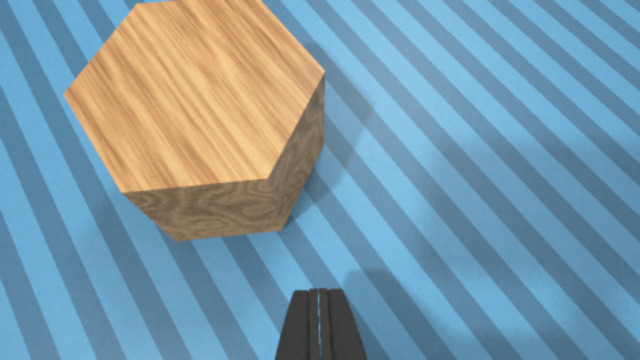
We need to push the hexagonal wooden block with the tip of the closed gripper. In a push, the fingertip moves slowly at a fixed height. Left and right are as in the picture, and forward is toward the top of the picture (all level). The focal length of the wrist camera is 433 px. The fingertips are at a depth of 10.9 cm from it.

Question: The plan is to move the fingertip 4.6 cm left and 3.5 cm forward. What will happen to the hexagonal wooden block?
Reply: It slides, and turns clockwise by about 20° (seen from above).

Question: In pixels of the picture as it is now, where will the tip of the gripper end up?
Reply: (157, 186)

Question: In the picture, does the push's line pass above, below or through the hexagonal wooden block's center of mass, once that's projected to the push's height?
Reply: Below it
